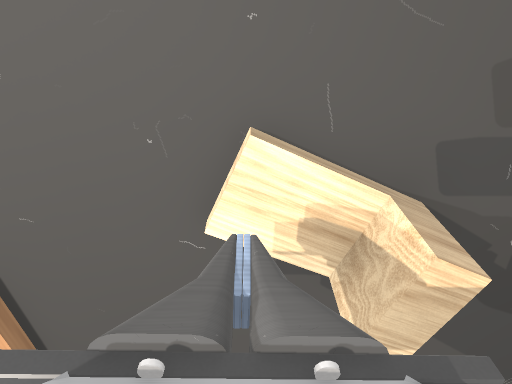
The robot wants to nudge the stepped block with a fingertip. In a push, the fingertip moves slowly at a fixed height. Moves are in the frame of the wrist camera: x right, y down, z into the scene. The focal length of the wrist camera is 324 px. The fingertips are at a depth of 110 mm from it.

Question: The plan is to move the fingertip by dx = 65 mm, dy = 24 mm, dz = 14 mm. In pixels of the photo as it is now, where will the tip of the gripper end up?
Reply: (413, 304)

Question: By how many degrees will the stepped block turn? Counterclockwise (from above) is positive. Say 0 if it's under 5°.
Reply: 0

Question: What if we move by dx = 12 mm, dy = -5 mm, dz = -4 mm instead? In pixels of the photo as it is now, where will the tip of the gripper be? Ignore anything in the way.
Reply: (280, 235)

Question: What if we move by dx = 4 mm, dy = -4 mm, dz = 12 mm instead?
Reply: (256, 231)

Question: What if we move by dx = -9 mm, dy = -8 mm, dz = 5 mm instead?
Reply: (218, 225)

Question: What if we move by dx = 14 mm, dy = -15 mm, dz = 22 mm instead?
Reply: (279, 203)

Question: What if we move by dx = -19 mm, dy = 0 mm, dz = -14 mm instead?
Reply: (176, 255)
